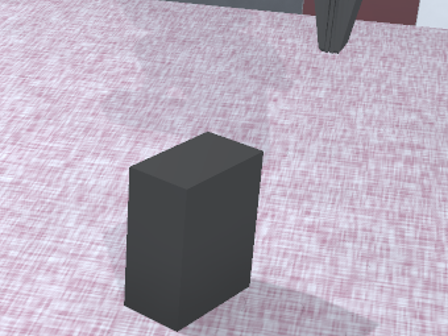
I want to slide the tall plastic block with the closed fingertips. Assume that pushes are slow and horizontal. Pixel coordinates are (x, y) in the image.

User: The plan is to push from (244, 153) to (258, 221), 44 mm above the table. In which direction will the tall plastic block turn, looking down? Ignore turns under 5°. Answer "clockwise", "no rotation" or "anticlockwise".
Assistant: clockwise
